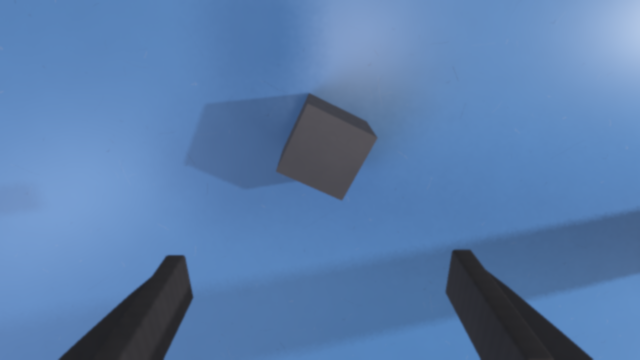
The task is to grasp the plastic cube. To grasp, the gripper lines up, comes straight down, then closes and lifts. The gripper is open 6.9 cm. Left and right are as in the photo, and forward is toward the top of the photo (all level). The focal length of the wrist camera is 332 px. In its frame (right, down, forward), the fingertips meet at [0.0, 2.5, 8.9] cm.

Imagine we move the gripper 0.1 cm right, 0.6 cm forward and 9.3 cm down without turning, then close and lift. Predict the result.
It's held firmly, and lifts cleanly.

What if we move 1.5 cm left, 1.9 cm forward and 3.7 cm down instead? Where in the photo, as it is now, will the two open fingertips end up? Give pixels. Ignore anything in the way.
[176, 164] and [373, 160]

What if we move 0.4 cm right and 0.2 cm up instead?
[203, 282] and [467, 277]

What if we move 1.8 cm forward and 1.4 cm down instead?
[197, 194] and [438, 190]
